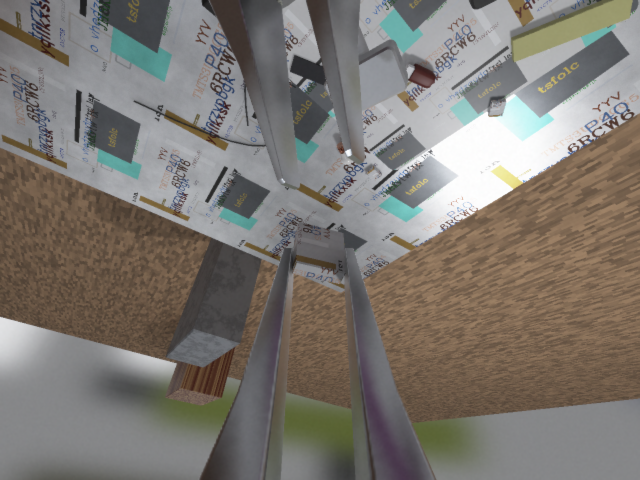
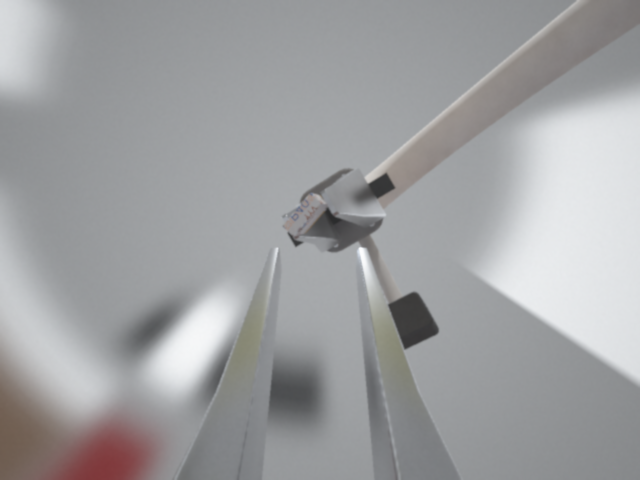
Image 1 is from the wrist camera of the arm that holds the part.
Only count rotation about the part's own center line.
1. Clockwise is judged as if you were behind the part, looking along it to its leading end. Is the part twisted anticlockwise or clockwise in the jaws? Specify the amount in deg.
Clockwise, 18°

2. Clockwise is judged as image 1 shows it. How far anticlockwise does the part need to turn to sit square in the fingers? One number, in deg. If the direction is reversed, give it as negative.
18
